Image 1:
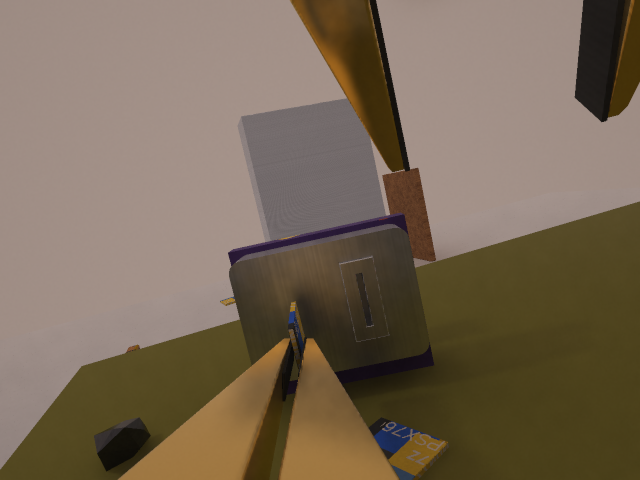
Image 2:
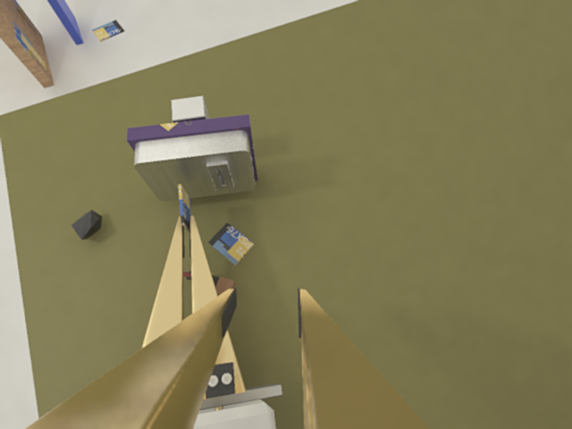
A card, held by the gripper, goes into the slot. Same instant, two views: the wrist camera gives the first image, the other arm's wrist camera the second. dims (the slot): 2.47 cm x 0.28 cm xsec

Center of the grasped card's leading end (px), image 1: (300, 327)
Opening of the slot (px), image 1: (364, 300)
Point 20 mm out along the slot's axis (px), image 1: (368, 313)
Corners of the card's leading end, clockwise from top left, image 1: (291, 302), (295, 301), (308, 351), (304, 352)
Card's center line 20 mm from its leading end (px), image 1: (299, 345)
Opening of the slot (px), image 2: (221, 177)
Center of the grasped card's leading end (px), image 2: (184, 191)
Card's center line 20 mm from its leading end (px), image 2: (186, 214)
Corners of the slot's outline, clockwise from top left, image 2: (216, 169), (220, 169), (225, 185), (222, 185)
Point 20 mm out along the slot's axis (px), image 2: (223, 200)
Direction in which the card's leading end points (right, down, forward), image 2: [-0.19, -0.90, 0.39]
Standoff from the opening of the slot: 5.2 mm
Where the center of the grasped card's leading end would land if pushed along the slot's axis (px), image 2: (184, 185)
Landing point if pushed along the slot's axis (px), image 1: (300, 323)

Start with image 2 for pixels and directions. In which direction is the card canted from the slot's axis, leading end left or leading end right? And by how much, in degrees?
Left, 3 degrees

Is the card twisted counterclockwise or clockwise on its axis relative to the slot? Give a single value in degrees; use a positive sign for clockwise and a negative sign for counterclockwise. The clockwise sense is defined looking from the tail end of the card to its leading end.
-1

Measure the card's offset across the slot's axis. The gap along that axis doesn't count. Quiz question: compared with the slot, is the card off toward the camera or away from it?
Away from it

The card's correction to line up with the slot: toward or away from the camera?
Toward

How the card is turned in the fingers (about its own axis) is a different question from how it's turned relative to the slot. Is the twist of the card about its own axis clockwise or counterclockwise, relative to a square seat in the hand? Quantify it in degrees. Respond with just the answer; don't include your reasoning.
Counterclockwise, 13 degrees
